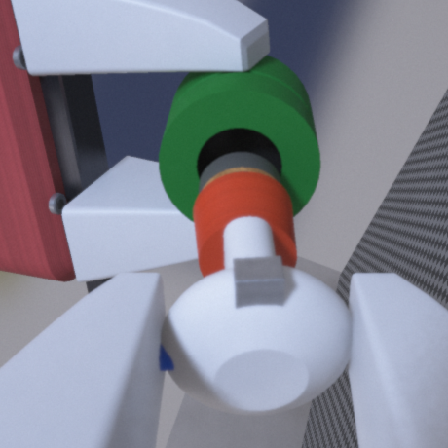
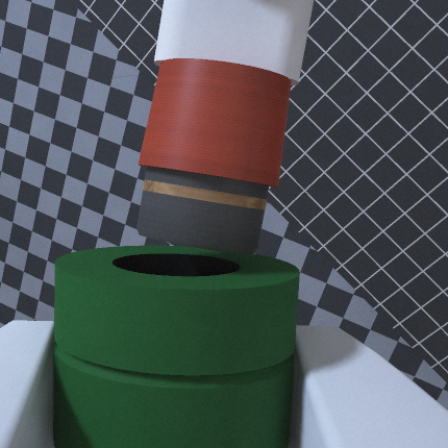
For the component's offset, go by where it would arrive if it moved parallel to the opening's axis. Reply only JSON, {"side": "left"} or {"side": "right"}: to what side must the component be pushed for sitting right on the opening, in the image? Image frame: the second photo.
{"side": "left"}
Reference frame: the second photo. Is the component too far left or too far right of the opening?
right
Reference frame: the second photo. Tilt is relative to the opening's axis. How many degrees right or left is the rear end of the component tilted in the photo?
7° right.
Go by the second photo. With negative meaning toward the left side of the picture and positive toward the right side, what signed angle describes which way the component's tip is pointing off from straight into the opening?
-7°
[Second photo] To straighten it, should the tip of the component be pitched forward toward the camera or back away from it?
The tip should be pitched back away from the camera.
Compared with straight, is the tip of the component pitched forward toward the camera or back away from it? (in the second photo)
The tip is pitched forward toward the camera.
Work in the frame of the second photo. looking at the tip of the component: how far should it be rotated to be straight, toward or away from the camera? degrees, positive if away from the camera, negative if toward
+4°
